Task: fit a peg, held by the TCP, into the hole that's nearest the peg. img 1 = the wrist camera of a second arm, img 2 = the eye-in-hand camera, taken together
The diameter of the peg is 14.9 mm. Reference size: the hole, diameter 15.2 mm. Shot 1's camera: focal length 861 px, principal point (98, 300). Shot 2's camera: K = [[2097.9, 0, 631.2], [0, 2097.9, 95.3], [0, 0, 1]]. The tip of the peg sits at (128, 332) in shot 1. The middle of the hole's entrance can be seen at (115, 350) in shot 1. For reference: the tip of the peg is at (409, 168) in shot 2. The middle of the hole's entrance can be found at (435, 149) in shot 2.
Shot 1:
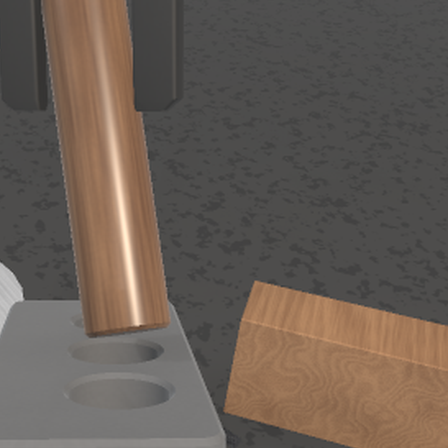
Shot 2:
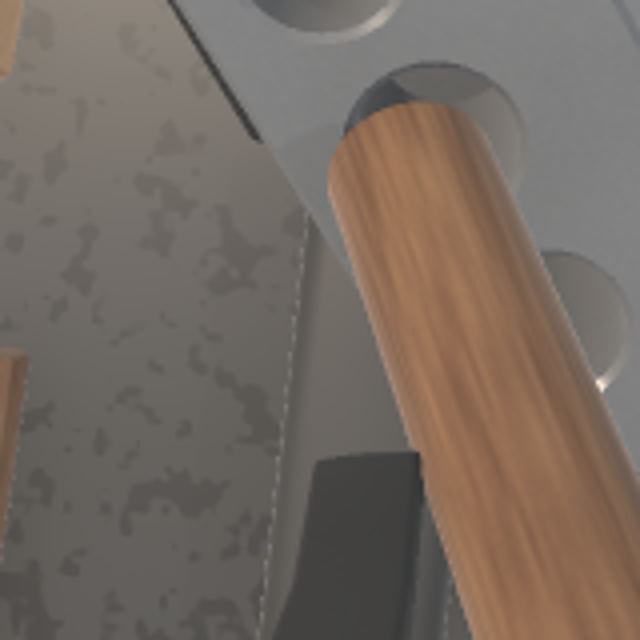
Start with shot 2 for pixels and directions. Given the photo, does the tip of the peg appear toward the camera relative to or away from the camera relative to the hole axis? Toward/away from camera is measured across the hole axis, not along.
away

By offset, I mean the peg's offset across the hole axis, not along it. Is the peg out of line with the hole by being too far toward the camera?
No

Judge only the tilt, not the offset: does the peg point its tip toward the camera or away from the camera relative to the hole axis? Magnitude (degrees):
toward, 11°

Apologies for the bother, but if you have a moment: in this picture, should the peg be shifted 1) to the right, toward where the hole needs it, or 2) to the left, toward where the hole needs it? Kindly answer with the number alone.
1

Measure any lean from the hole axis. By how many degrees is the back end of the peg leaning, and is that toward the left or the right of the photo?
16°, toward the right.
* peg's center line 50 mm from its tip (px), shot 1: (89, 48)
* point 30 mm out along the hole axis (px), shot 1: (115, 174)
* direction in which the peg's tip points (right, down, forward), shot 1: [0.13, 0.99, -0.08]
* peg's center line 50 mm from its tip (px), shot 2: (563, 568)
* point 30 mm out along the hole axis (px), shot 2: (423, 298)
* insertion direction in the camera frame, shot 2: [-0.05, -0.36, 0.93]
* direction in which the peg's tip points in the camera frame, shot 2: [-0.30, -0.53, 0.79]
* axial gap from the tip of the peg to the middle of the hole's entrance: 3.3 mm
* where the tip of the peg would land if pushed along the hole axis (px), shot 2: (411, 154)
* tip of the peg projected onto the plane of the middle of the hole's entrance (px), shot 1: (128, 350)

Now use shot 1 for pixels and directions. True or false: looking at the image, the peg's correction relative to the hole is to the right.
False

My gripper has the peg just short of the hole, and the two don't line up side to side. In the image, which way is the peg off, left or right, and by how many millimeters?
Right, 2.2 mm
